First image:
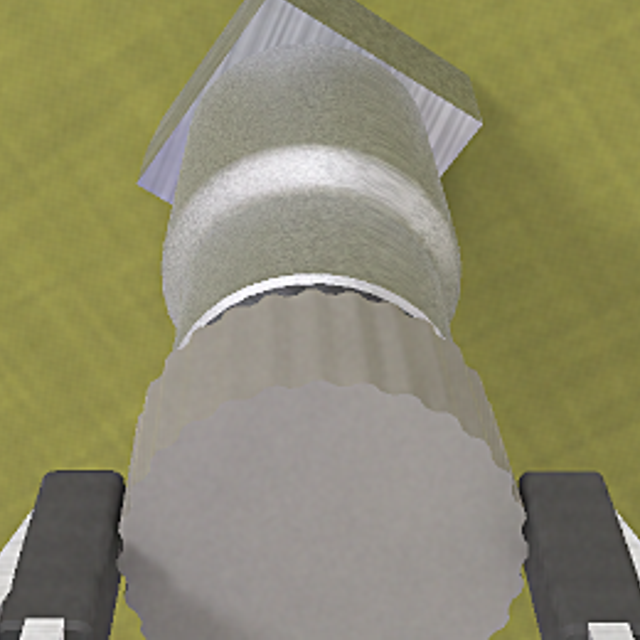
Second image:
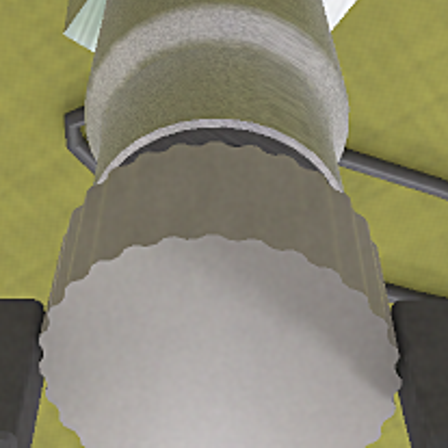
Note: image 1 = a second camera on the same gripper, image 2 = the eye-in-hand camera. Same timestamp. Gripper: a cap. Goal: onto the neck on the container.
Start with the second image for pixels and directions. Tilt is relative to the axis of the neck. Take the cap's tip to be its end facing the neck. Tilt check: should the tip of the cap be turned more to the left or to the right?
left
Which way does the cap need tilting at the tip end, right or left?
Left
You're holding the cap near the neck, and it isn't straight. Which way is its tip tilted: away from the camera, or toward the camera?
toward
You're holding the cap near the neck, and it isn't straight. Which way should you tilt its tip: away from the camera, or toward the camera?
away
